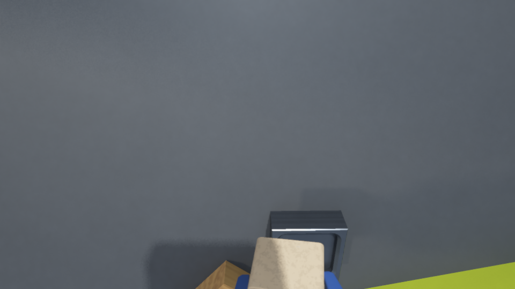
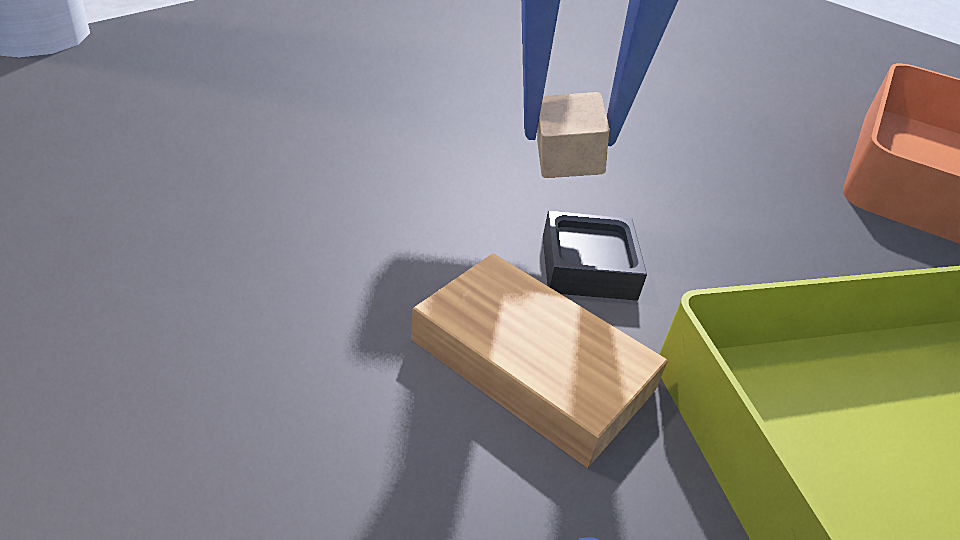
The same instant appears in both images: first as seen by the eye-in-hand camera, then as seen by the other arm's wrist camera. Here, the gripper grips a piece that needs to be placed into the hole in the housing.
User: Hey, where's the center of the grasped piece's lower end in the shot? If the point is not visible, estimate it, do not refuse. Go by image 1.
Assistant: (289, 259)

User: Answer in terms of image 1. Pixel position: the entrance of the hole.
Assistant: (307, 257)

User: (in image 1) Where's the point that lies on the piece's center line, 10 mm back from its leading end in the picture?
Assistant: (287, 280)

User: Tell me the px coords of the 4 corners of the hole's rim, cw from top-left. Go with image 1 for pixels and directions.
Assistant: (279, 236), (339, 235), (332, 276), (277, 277)

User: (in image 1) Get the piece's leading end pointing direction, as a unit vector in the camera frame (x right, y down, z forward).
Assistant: [0.15, -0.58, 0.80]

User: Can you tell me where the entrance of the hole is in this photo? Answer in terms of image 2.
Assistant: (595, 240)

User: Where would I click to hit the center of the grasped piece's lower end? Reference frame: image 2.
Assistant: (570, 155)

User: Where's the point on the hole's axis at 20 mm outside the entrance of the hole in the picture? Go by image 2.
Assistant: (605, 203)

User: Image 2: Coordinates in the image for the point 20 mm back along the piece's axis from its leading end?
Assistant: (571, 119)

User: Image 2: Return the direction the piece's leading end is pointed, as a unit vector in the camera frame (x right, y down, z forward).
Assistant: [0.07, 0.66, 0.75]

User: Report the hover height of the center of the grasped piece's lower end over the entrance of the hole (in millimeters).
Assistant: 25.9 mm

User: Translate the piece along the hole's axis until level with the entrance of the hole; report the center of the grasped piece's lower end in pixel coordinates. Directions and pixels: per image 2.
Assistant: (559, 203)

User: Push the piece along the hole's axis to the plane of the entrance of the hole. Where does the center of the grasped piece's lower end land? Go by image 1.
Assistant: (284, 220)

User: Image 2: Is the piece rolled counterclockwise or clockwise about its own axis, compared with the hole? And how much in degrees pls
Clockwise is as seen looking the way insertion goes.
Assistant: counterclockwise, 2°

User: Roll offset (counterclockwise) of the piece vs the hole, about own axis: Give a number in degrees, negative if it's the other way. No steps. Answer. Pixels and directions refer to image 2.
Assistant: 2

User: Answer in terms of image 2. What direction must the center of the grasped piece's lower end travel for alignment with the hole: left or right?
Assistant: right

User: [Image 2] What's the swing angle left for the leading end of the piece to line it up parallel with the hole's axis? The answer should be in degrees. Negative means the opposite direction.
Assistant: 8

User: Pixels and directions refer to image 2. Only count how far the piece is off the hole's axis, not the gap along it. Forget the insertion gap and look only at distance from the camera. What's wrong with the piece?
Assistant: Too far from the camera.

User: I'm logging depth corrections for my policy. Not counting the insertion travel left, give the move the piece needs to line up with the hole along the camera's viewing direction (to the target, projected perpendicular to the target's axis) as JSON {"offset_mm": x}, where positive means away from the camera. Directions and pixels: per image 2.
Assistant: {"offset_mm": -22.1}

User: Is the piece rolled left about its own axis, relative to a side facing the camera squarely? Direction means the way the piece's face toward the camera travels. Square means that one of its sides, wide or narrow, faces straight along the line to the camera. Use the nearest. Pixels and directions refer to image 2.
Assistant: no

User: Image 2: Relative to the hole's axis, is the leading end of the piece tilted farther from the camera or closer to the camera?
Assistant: farther

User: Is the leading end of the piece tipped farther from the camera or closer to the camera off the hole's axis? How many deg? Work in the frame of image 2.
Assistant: farther, 10°

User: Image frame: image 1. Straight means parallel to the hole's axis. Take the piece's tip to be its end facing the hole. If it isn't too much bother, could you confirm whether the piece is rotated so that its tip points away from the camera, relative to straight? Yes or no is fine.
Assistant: No

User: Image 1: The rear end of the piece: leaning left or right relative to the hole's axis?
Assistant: left

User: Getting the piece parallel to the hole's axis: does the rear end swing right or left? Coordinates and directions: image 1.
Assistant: right
